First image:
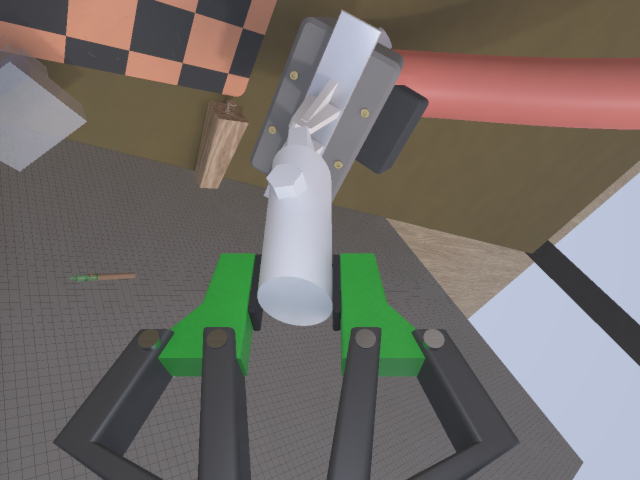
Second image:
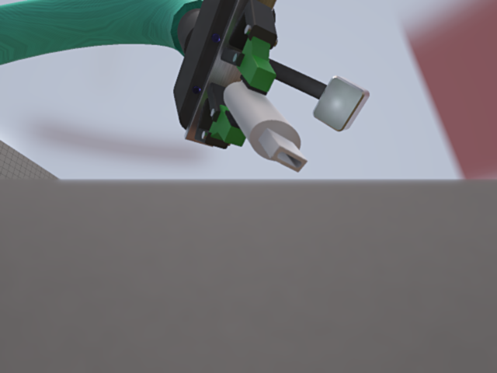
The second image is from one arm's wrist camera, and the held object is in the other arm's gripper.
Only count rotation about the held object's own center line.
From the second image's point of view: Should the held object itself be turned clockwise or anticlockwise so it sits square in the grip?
Anticlockwise
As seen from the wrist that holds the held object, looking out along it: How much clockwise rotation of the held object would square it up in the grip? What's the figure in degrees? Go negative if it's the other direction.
11
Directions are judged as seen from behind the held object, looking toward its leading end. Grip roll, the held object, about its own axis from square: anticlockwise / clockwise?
Anticlockwise
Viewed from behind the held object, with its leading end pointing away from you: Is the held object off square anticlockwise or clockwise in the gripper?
Anticlockwise
